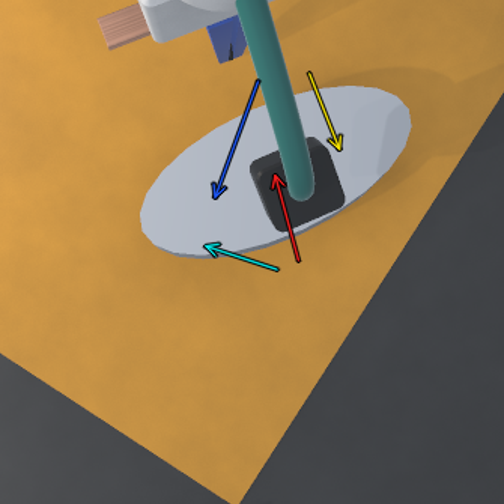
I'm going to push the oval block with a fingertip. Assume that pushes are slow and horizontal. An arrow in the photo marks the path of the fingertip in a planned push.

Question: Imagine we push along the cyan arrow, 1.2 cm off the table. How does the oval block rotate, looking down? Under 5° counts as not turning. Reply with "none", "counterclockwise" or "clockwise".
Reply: clockwise
